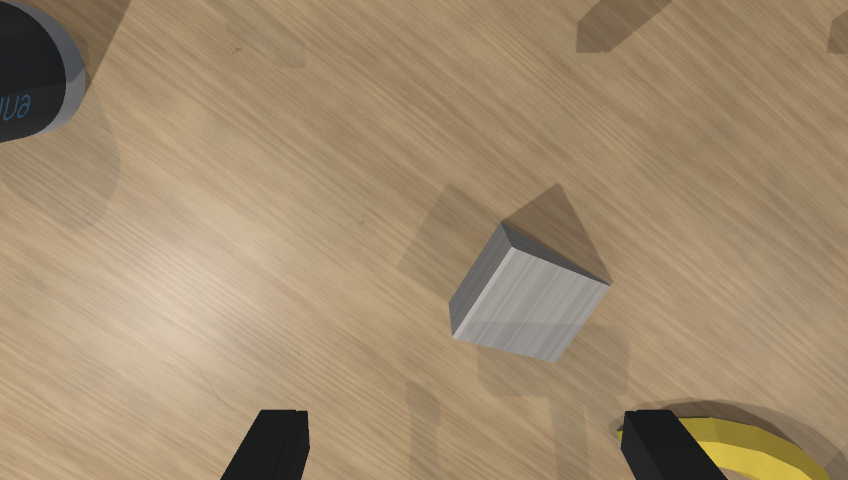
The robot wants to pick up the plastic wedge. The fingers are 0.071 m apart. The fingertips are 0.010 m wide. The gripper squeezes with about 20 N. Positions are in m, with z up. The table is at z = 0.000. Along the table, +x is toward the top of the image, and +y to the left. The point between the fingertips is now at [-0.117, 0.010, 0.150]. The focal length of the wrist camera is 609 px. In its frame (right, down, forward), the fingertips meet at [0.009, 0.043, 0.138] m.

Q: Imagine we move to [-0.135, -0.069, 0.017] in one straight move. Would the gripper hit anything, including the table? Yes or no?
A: Yes

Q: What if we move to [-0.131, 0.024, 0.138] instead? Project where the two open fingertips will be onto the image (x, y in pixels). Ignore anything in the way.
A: [264, 449] and [545, 449]
